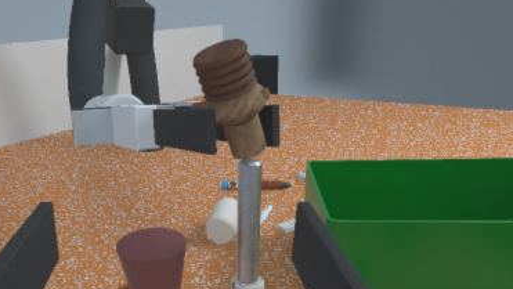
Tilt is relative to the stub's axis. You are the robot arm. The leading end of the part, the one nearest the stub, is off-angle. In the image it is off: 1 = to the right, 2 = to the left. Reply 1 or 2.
1

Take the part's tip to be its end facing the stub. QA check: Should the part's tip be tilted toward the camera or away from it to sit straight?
The tip should be tilted 21° toward the camera.

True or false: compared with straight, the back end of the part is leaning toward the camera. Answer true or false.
true

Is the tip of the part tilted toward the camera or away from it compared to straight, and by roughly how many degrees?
Away from the camera, 21°
